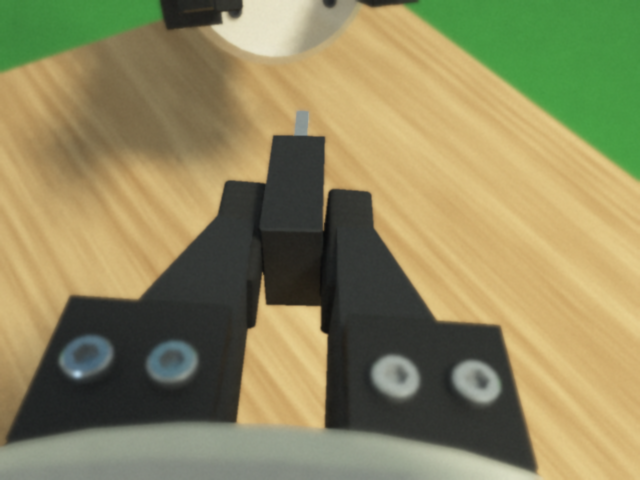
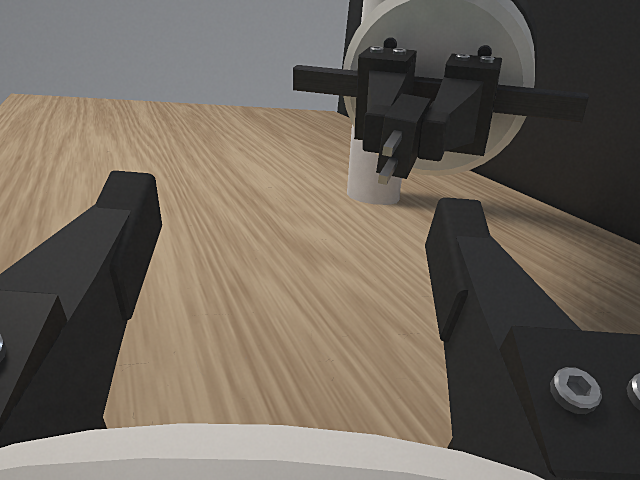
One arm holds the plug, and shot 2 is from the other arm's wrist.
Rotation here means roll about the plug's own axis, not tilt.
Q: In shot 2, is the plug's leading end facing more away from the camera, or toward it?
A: Toward
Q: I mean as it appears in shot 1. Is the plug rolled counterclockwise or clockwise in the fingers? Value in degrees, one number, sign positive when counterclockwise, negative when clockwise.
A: 4.1
